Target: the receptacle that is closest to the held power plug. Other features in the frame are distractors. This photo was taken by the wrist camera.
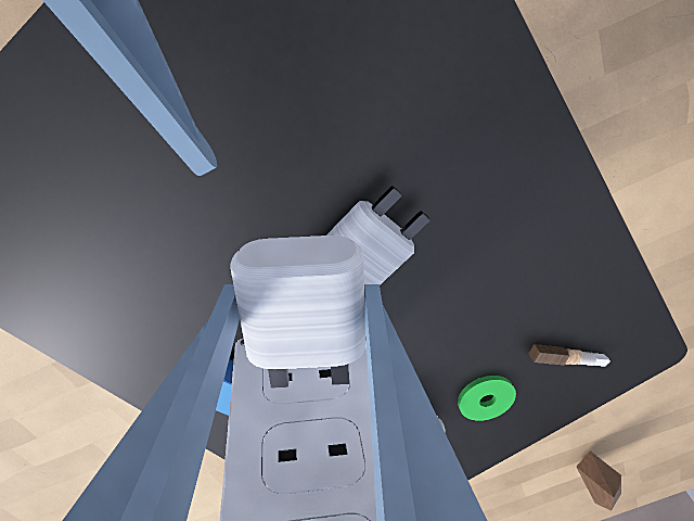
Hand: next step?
Tilt the held power plug's rear end 2 deg right, pivoting on its leading end. Roll it 6 deg counterclockwise, as seen from its rear end. Shift the held power plug 9.4 mm to the far side. Then guide it straight in.
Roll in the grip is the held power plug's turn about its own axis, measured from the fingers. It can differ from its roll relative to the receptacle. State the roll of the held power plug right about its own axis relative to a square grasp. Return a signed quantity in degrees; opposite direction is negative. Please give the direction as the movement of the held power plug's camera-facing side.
1
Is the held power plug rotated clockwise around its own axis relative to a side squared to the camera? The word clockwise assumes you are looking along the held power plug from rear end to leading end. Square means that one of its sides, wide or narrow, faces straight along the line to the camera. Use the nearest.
yes
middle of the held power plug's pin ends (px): [310, 382]
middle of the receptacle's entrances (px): [312, 452]
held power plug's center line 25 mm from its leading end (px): [304, 328]
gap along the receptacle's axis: 52.3 mm
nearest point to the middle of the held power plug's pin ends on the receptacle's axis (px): [308, 364]
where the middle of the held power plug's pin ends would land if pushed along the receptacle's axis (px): [314, 472]
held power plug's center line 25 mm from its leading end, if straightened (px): [308, 329]
